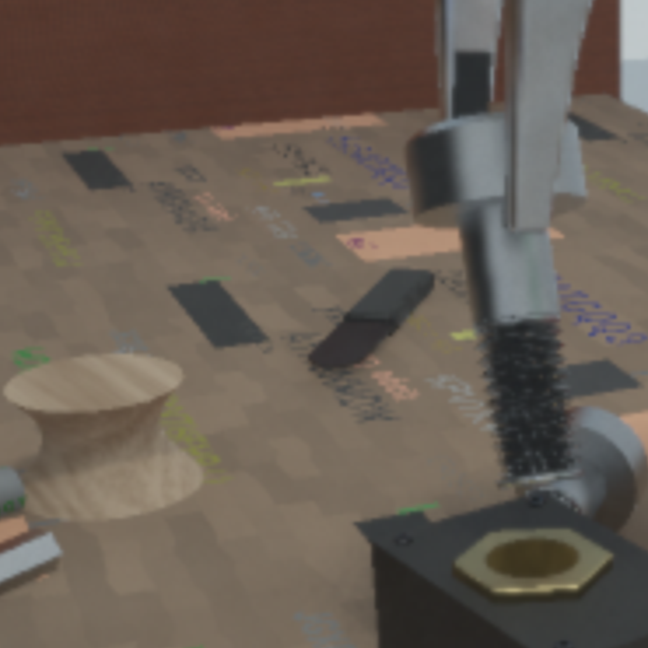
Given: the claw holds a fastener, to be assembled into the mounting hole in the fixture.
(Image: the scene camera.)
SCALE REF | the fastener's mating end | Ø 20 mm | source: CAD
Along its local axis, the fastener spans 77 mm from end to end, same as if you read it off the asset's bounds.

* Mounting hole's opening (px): x=532, y=557
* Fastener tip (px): x=539, y=482
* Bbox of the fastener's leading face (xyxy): [498, 477, 580, 488]
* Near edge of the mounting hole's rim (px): x=533, y=578
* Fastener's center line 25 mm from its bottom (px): x=523, y=369
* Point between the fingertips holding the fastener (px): x=493, y=204
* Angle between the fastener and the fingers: 25.3°
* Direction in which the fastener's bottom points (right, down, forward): [0.14, 0.99, 0.03]
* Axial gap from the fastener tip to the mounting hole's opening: 15.0 mm
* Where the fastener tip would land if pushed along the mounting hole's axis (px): x=542, y=545

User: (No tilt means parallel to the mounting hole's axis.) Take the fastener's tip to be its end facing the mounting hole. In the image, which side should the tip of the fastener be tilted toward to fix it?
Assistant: Left

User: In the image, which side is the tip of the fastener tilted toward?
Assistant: Right

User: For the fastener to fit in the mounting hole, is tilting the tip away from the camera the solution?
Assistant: Yes

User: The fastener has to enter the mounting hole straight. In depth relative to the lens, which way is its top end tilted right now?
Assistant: Away from the lens

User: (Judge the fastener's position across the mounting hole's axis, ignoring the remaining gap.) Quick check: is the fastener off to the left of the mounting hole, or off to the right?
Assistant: It's off to the right.

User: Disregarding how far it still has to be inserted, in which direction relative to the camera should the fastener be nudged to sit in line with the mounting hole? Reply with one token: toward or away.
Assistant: toward
